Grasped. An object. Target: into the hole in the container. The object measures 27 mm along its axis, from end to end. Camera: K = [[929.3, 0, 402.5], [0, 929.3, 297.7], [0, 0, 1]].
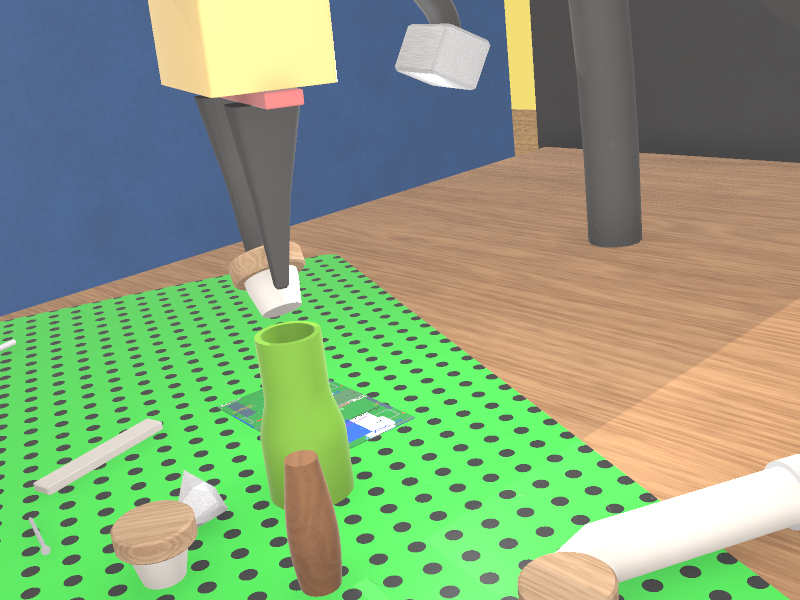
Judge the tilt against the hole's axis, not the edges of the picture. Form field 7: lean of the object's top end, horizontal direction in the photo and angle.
Left, 10°
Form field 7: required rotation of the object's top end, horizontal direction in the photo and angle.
Right, 10°
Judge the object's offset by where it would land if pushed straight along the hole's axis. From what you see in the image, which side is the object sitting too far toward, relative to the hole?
The left
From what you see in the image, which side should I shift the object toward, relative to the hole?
The right
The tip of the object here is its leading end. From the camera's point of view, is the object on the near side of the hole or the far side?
The far side.
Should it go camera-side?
Yes.
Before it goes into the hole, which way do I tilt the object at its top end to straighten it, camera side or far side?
Camera side
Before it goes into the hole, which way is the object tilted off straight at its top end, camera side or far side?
Far side
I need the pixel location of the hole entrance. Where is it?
[287, 332]
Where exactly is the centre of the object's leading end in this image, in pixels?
[282, 310]
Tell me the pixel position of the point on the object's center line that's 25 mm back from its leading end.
[264, 260]
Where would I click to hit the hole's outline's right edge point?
[314, 328]
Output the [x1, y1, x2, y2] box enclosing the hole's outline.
[260, 323, 314, 343]
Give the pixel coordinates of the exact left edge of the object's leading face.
[262, 316]
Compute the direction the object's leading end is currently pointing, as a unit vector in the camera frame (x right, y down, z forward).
[0.34, 0.92, -0.20]
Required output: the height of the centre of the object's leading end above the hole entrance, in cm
1.01 cm
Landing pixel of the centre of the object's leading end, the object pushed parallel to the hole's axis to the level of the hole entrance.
[285, 330]
